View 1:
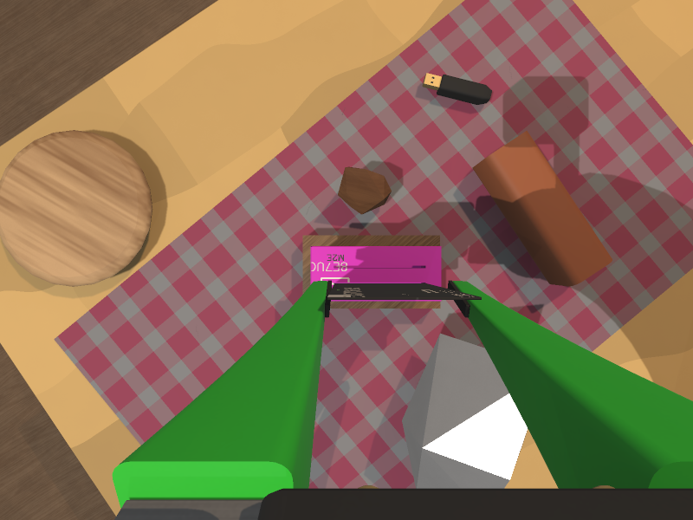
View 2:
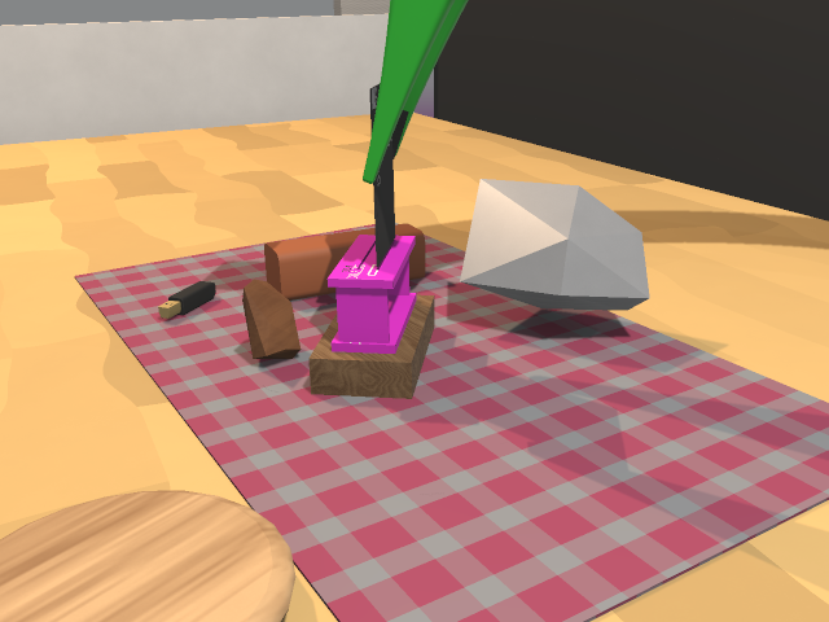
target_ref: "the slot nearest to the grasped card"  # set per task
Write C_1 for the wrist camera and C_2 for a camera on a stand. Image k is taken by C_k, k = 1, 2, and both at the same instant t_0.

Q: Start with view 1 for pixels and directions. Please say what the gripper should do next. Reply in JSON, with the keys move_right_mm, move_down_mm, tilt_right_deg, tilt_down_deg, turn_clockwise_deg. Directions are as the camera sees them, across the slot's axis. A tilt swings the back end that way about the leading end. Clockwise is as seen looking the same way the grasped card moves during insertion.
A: {"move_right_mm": 0.0, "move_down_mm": -0.1, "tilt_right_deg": 0, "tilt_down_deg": 0, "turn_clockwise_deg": 0}
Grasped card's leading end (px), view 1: [380, 284]
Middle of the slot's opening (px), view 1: [379, 283]
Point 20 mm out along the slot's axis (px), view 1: [383, 286]
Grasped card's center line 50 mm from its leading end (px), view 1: [391, 290]
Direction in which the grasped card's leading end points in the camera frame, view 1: [-0.01, 0.01, 1.00]
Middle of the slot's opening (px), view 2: [386, 254]
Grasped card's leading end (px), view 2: [386, 251]
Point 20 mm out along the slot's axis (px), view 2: [385, 217]
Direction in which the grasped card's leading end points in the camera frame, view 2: [0.02, 0.93, 0.36]
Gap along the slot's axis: 1.4 mm
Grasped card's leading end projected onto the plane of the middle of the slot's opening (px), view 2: [386, 254]
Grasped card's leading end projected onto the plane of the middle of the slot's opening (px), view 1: [380, 283]
